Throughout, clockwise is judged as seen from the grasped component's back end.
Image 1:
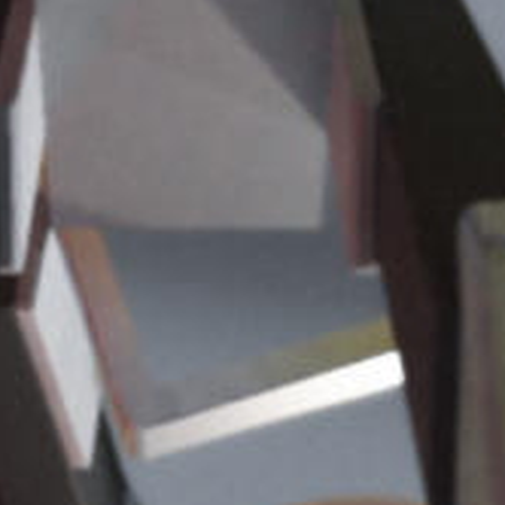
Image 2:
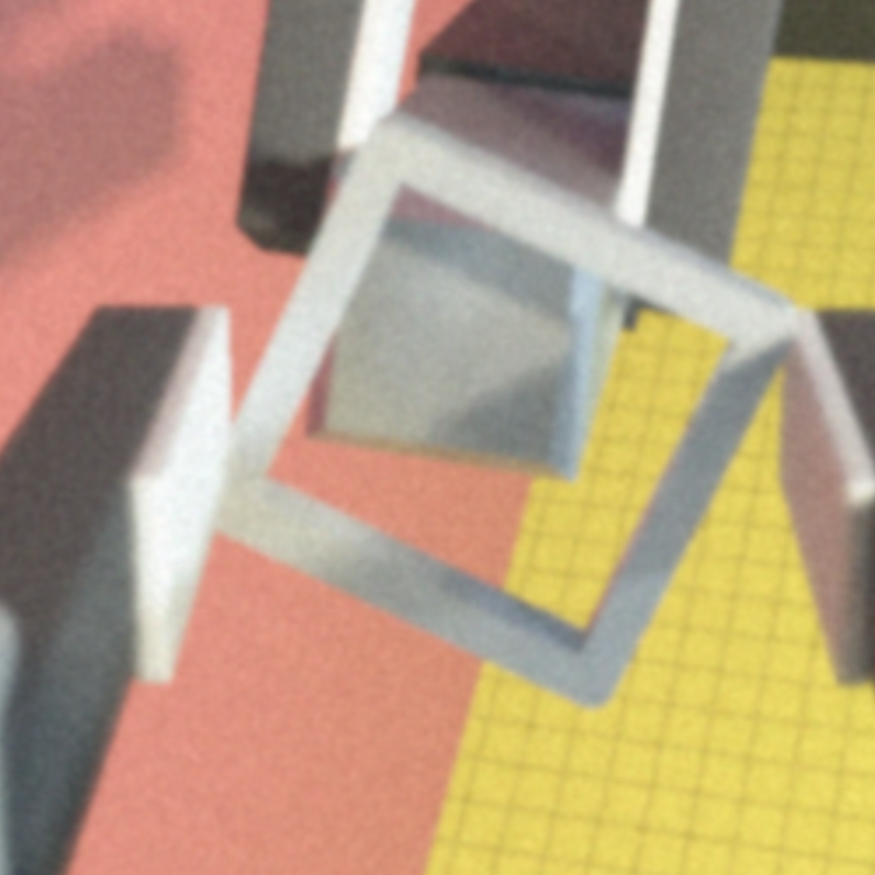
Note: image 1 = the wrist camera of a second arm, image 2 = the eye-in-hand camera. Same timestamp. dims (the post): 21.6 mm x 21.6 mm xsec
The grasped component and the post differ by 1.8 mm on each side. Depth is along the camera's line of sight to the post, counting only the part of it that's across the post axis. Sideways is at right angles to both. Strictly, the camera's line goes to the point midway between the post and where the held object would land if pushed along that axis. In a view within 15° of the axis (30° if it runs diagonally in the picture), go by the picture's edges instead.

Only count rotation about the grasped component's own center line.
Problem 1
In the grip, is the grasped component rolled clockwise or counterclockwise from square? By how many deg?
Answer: 24° clockwise
